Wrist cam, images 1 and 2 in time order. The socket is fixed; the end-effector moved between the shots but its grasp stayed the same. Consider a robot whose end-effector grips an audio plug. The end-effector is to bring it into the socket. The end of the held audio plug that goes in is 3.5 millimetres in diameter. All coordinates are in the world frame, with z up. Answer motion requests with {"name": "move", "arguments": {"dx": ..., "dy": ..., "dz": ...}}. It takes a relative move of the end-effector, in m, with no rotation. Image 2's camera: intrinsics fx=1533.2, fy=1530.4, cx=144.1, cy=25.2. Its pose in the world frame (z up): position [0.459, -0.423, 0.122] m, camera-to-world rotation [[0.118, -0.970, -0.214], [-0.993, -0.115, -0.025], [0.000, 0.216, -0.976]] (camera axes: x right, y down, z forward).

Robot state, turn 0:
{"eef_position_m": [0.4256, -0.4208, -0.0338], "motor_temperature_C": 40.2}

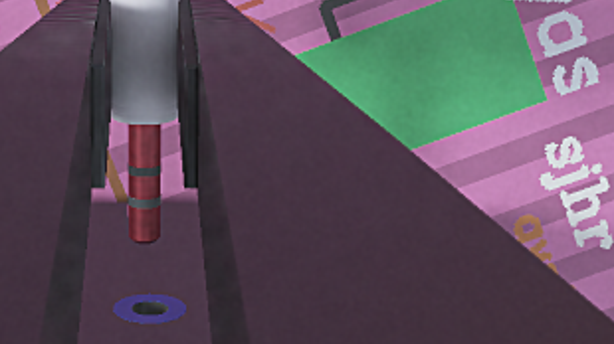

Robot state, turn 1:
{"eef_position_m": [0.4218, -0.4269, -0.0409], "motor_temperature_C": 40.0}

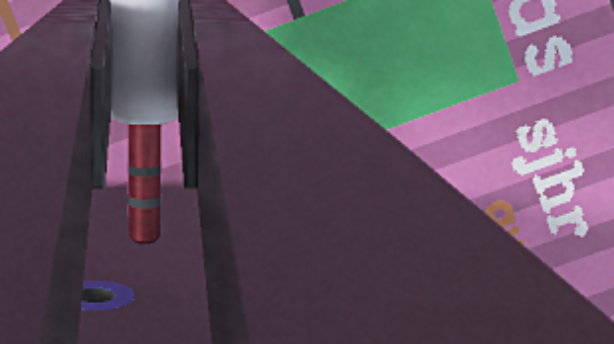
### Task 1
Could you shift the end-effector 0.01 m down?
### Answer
{"name": "move", "arguments": {"dx": 0.0000, "dy": 0.0000, "dz": -0.0100}}

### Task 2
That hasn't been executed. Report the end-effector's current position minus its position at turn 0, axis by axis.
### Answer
[-0.0038, -0.0061, -0.0071]

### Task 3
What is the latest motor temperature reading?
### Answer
40.0 C
